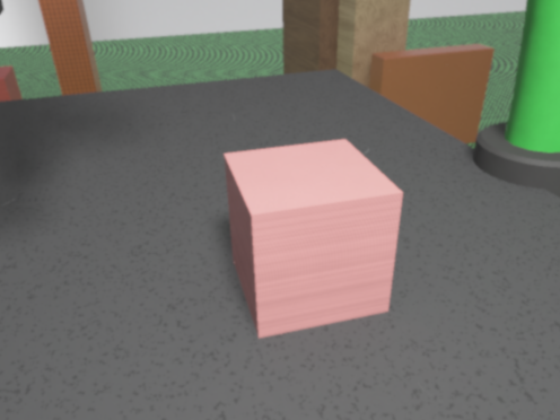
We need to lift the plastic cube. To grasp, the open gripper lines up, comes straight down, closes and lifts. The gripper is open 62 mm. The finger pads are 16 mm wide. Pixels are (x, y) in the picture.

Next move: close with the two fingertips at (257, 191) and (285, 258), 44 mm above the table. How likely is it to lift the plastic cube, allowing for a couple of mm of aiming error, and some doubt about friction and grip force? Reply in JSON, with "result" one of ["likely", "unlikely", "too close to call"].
{"result": "unlikely"}
